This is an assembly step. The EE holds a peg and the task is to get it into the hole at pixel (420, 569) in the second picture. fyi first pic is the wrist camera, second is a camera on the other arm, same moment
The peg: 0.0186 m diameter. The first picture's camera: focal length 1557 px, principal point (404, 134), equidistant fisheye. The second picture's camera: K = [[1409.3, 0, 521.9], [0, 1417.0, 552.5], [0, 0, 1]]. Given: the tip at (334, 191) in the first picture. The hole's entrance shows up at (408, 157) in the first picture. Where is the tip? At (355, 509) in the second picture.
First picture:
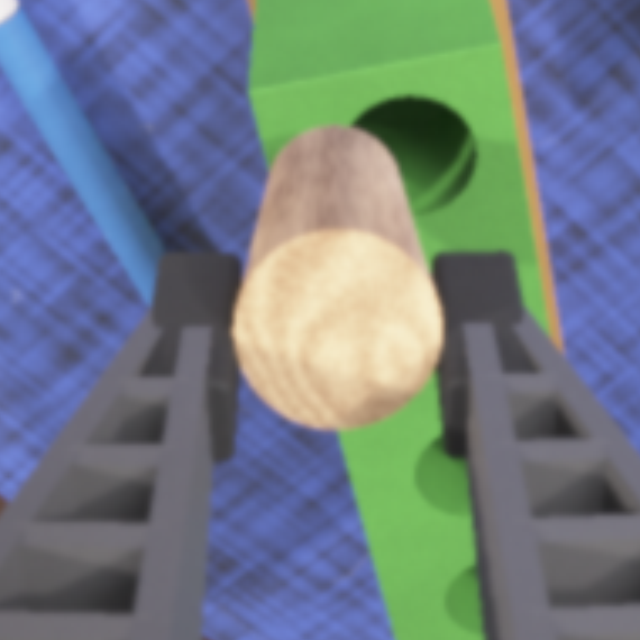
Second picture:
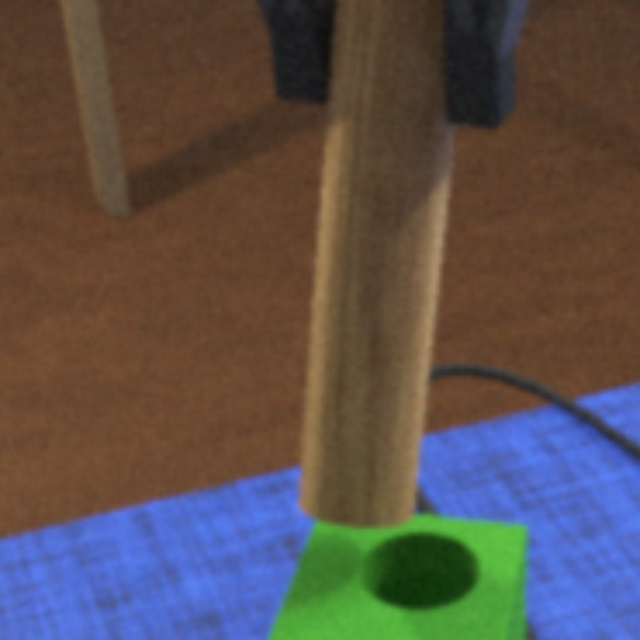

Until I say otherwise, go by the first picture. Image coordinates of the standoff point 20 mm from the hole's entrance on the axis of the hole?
(417, 228)

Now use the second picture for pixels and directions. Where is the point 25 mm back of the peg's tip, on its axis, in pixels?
(370, 357)

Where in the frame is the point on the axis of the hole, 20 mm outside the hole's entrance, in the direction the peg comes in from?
(417, 470)

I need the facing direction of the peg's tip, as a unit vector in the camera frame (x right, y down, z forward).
[-0.13, 0.94, 0.33]

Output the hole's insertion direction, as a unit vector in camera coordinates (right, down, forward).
[-0.02, 0.78, 0.63]

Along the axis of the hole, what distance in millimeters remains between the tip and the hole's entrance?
9.6 mm

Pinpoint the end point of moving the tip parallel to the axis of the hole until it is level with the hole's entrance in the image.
(358, 555)

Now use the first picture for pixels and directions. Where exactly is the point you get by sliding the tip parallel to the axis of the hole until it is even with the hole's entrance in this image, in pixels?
(333, 158)

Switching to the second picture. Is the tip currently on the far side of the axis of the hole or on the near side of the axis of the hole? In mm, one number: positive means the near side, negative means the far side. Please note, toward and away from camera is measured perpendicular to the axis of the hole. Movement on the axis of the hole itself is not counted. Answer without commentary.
-4.4

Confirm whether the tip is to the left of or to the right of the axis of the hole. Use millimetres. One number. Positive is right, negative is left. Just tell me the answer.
-10.0

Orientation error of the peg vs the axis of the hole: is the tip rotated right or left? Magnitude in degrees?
8° left

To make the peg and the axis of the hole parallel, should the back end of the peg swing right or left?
Left

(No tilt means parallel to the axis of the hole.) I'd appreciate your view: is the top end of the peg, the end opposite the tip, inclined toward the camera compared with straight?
No
